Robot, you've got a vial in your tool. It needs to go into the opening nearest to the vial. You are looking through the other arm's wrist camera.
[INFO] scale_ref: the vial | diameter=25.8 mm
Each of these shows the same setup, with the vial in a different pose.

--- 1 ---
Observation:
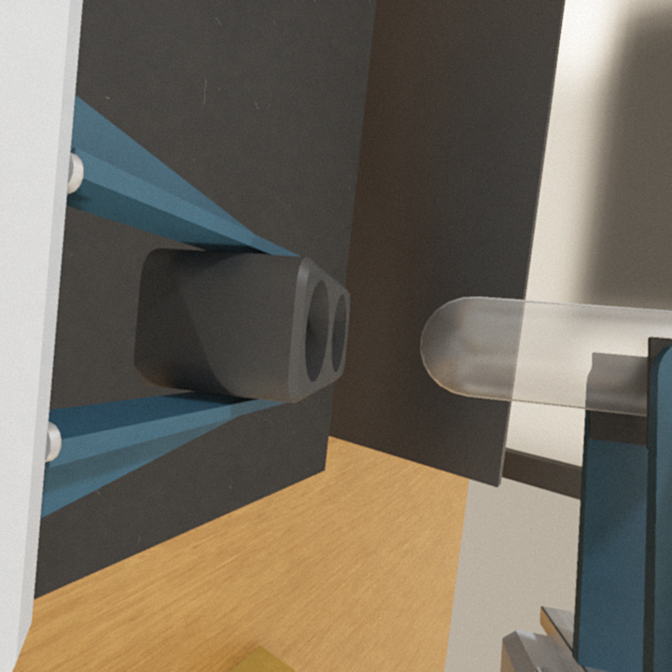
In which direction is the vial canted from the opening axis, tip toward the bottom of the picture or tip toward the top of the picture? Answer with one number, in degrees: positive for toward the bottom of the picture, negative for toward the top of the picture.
0
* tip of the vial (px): [421, 341]

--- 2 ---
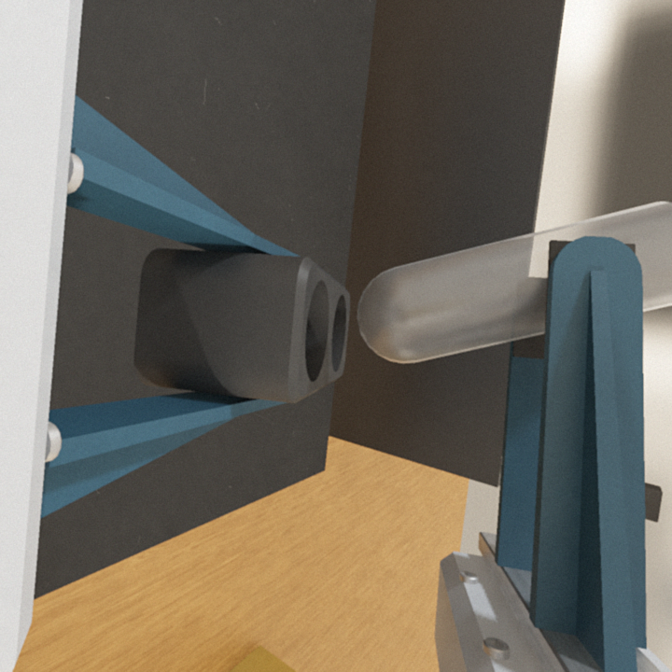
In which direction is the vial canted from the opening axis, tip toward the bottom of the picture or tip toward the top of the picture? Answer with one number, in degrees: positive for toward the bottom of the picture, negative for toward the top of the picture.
18
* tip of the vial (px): [359, 326]

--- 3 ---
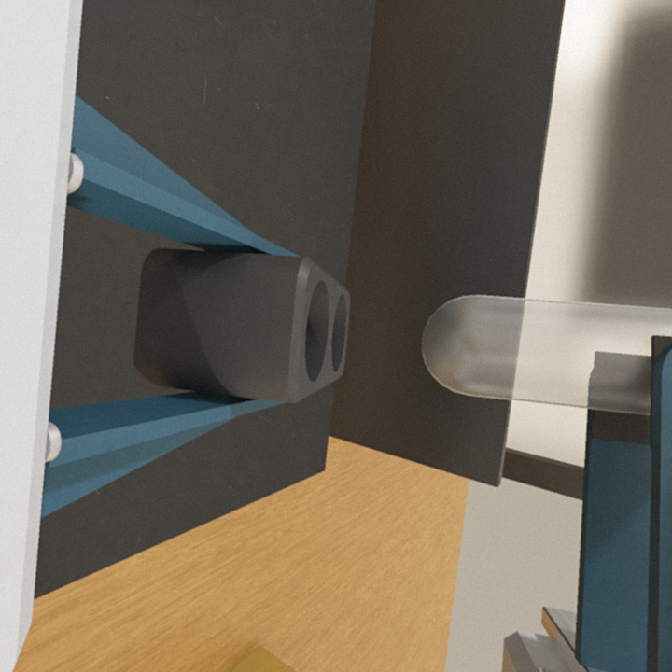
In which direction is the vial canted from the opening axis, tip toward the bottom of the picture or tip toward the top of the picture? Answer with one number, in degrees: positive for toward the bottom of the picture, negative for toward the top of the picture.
0
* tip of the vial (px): [422, 340]
